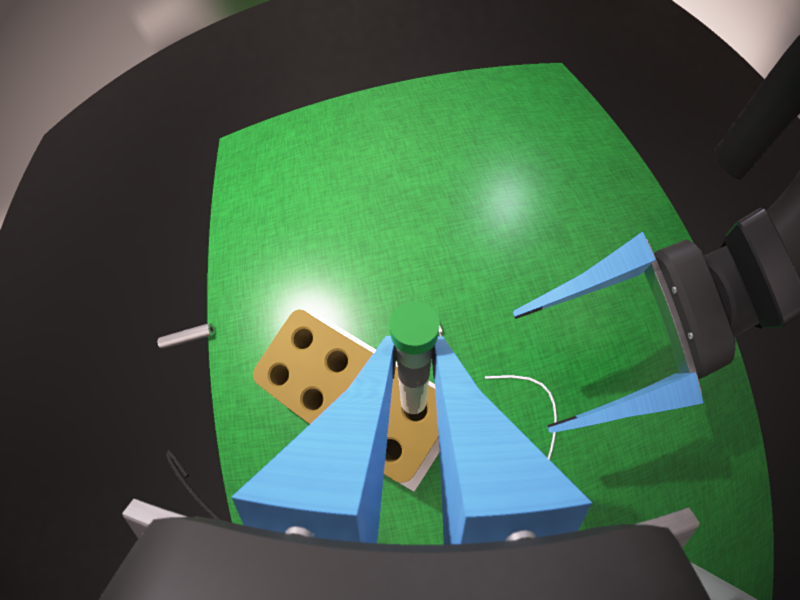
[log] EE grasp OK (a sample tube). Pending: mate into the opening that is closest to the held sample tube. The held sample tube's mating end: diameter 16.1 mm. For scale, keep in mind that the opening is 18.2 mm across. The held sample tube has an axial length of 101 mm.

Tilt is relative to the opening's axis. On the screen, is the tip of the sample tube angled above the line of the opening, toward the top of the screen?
No
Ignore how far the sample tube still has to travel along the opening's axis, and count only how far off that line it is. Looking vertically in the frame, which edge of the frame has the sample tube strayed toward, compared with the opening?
The top edge
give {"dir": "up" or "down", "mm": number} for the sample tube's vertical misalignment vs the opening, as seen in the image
{"dir": "up", "mm": 1.8}
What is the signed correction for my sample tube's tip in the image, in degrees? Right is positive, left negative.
4.3°
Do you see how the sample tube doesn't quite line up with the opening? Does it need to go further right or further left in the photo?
It needs to go further left.
